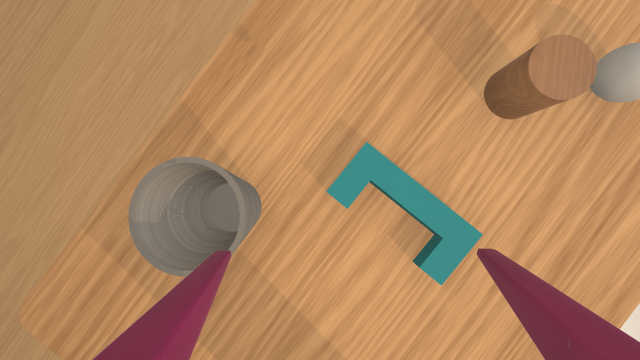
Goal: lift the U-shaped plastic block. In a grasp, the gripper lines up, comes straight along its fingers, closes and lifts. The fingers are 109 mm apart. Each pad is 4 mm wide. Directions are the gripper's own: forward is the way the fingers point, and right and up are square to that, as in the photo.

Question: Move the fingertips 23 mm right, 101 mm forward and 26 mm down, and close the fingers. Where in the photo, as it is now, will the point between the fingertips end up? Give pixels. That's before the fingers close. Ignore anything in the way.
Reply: (368, 199)

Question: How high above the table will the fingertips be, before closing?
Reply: 5 mm

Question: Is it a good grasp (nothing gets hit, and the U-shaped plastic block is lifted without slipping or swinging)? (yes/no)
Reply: no

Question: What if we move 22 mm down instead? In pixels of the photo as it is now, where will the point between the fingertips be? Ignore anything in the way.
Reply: (351, 290)

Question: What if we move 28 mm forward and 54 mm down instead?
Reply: (346, 293)
